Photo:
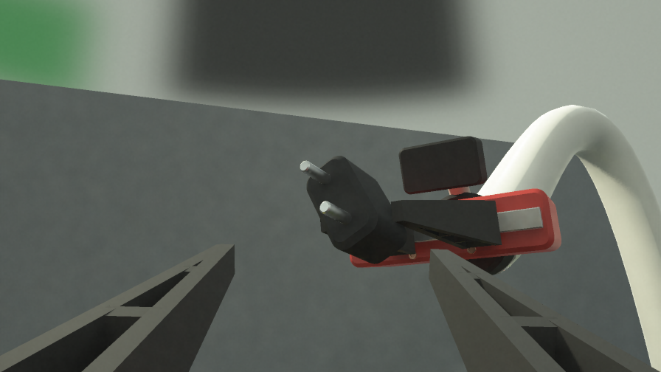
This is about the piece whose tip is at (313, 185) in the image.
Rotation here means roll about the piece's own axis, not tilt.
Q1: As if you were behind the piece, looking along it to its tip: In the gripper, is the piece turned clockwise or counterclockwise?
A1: clockwise
